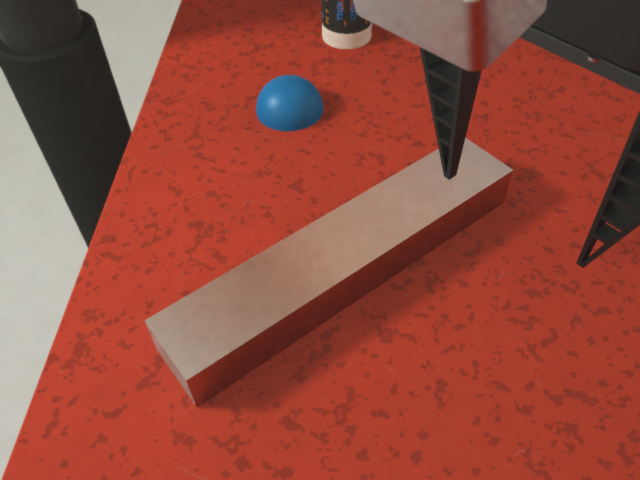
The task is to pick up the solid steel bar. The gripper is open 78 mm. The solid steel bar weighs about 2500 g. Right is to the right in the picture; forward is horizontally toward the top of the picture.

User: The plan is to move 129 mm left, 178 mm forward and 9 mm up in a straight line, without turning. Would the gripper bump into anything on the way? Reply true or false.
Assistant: false
